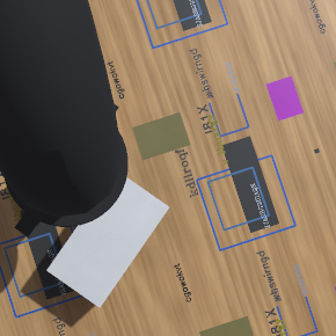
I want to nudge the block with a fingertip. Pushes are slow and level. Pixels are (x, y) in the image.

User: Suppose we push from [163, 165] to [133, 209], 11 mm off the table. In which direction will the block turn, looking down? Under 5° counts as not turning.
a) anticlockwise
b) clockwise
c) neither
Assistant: c
